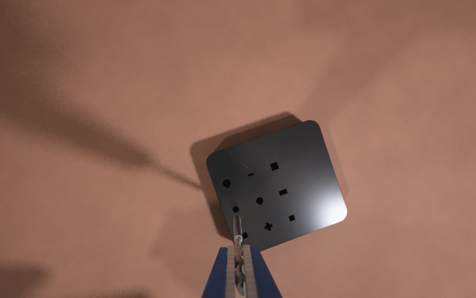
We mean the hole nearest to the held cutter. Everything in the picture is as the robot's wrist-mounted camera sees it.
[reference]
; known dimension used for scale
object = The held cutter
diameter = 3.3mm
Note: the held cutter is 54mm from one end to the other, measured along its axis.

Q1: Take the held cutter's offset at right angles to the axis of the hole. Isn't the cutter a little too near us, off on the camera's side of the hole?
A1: No

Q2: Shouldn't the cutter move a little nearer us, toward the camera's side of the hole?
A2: Yes

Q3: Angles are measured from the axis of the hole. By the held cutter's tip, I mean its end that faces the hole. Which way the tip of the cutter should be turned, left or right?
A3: It should be turned to the left.

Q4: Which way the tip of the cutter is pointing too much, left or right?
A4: It points too much to the right.

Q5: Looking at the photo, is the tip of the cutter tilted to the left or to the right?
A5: To the right.
